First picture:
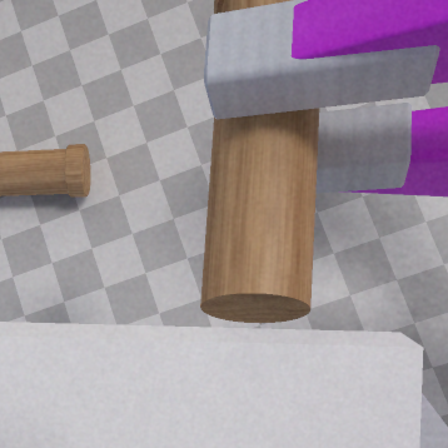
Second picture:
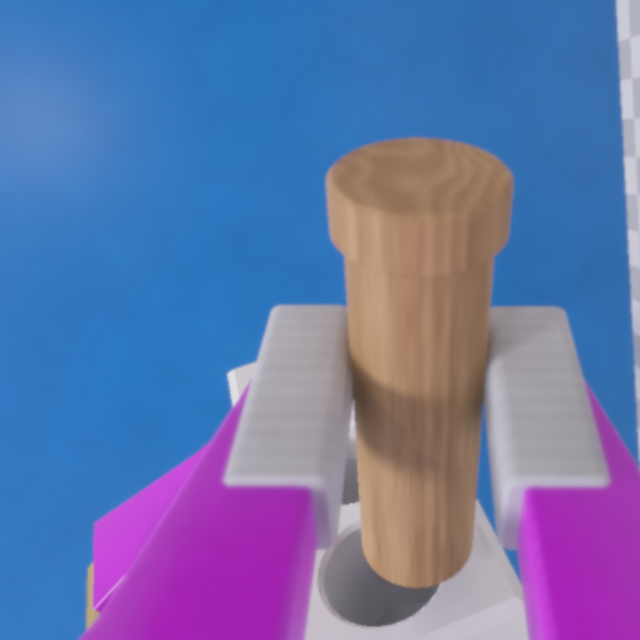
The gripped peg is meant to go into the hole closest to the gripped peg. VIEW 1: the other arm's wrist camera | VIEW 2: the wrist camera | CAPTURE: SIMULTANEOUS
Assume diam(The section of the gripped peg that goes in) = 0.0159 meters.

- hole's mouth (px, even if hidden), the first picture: (254, 336)
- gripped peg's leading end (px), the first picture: (254, 309)
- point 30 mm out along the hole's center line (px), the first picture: (261, 121)
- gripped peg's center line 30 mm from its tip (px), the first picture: (265, 124)
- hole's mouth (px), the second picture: (382, 565)
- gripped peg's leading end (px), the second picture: (417, 538)
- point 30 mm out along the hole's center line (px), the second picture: (333, 419)
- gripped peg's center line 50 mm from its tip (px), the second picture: (419, 236)
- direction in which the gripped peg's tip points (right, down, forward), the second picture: [-0.01, 0.82, 0.57]
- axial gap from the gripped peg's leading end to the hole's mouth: 4.4 mm
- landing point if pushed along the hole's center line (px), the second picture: (422, 557)
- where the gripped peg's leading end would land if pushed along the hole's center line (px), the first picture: (253, 339)
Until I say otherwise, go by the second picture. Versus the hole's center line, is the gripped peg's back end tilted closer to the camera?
yes
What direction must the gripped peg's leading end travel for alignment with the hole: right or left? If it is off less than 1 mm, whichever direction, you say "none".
left
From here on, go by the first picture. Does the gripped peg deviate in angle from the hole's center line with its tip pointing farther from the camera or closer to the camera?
closer
